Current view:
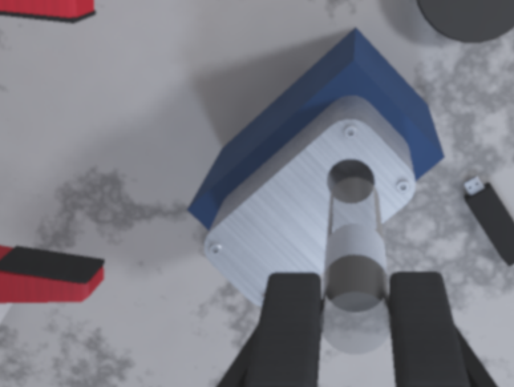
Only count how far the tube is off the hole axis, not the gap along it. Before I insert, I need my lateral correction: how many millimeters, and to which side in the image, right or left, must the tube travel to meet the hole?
1.2 mm, left
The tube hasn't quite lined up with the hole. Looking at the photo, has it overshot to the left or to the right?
It has overshot to the right.
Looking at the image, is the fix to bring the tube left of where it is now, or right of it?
The fix is to bring it left.
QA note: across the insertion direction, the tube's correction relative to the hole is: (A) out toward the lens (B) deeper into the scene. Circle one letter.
B
